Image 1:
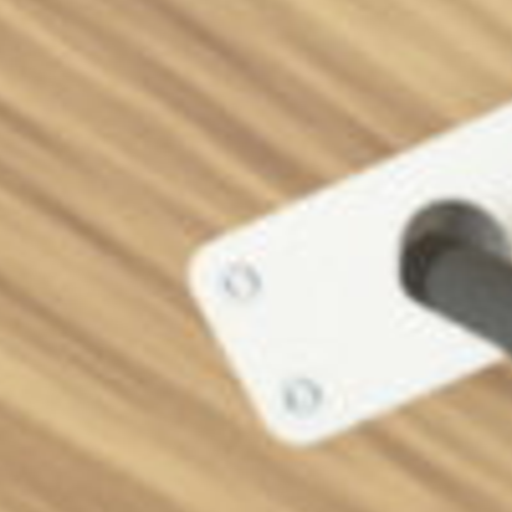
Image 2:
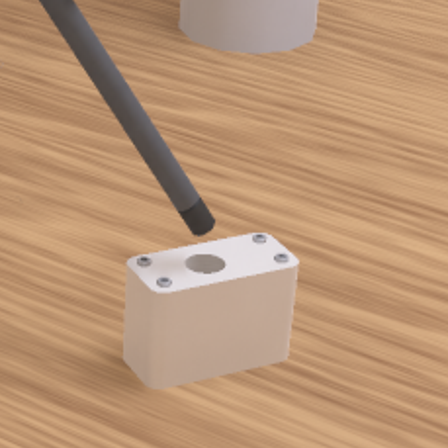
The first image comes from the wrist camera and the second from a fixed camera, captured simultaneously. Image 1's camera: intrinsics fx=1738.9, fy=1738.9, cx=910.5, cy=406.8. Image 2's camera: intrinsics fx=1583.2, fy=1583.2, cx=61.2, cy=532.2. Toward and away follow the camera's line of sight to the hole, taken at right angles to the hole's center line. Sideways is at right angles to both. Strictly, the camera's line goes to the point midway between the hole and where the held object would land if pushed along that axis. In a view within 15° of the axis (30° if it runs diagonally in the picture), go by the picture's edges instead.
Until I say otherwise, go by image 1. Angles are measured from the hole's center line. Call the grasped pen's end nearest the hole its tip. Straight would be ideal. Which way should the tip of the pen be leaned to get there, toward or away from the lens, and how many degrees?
Toward the lens, 29°

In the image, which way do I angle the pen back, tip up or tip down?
Tip down

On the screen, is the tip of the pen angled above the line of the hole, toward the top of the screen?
Yes
